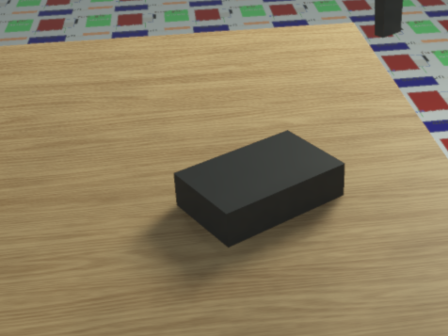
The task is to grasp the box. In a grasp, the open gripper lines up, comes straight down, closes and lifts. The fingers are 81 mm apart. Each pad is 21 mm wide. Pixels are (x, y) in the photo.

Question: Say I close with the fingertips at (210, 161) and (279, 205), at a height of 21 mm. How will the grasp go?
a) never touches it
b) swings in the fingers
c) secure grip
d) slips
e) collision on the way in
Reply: c
